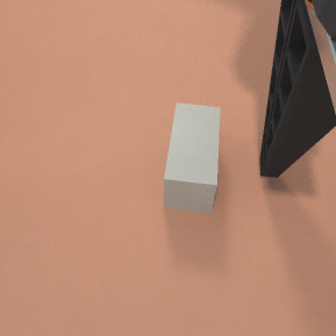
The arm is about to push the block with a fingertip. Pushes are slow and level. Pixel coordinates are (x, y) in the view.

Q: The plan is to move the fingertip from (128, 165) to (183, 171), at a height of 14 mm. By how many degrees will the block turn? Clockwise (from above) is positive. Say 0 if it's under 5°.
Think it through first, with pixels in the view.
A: In the view, it goes mostly right.
The center of mass is at (192, 155).
The push's line passes below the center of mass.
Pushing right, below the center of mass, turns it counterclockwise.
Answer: -20
